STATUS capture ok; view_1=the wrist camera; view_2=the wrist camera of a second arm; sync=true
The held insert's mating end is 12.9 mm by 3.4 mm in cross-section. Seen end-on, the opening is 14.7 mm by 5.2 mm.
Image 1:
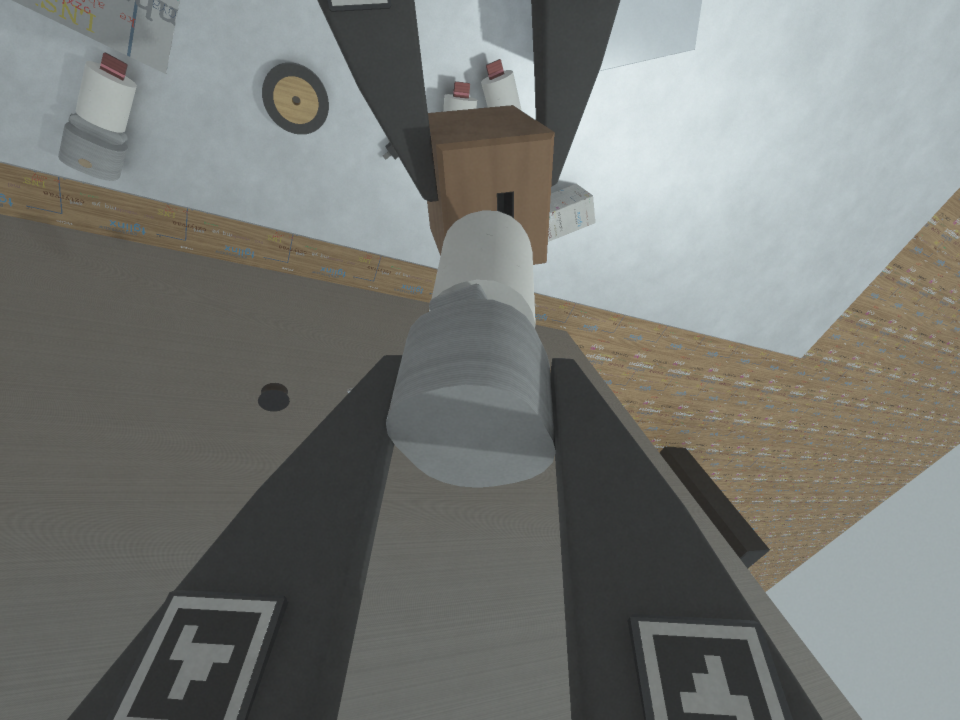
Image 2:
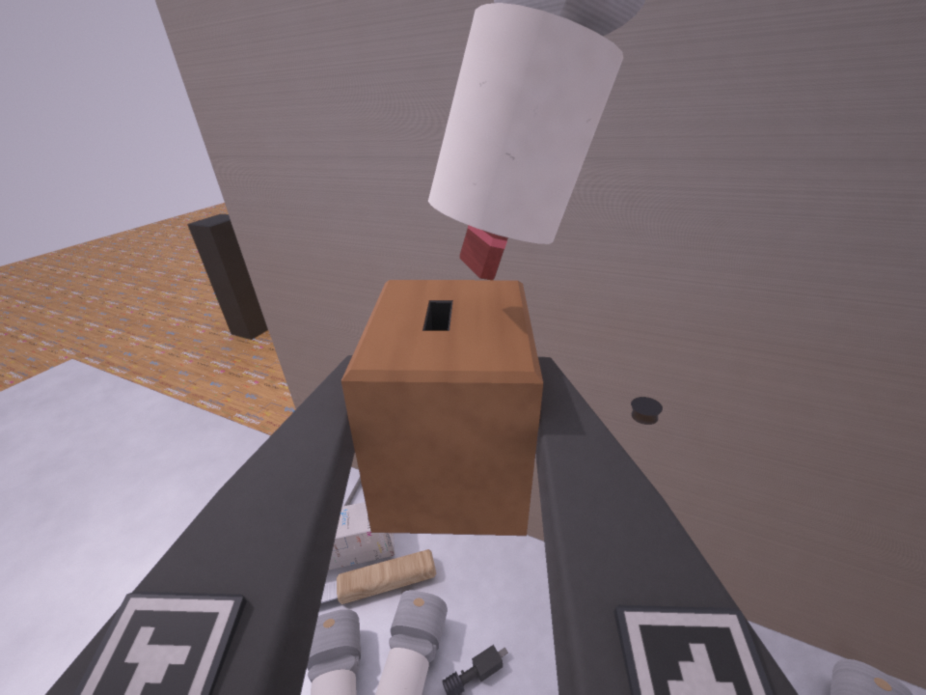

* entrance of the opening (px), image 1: (505,214)
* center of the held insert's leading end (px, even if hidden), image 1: (489,233)
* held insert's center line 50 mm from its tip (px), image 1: (480,338)
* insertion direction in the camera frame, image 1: [-0.23, -0.61, 0.76]
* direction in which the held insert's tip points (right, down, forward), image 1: [0.06, -0.72, 0.70]
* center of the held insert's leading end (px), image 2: (475,269)
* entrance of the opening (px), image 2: (438,314)
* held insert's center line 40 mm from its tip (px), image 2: (538,66)
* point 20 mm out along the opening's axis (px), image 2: (434,230)
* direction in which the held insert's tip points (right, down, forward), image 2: [-0.28, 0.86, 0.43]
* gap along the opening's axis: 11.0 mm
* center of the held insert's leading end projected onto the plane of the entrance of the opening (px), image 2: (475,312)
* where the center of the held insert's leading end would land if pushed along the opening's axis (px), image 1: (481,221)
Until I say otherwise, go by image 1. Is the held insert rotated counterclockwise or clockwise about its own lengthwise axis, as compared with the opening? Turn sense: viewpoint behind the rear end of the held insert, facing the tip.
counterclockwise
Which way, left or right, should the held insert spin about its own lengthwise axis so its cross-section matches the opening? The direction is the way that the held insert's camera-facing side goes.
right
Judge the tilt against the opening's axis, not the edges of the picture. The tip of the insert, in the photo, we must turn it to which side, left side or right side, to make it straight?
left
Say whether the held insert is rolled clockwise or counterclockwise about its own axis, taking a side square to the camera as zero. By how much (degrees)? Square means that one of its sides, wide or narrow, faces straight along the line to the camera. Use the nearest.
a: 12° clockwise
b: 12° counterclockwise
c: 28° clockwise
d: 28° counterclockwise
d
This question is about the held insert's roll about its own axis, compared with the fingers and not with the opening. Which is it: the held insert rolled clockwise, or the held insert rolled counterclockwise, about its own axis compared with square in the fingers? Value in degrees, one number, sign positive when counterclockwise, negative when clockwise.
23
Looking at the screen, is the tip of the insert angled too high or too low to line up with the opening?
Too high
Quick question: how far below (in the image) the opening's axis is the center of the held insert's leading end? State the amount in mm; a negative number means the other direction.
1.4
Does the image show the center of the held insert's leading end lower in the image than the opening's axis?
yes
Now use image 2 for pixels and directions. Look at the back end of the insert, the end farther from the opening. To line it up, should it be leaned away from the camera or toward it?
Toward it
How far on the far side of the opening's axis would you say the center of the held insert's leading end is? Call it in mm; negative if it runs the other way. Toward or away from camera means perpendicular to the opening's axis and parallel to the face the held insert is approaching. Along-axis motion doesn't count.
0.6
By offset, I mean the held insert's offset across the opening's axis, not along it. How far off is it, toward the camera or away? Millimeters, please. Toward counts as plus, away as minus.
-0.6 mm
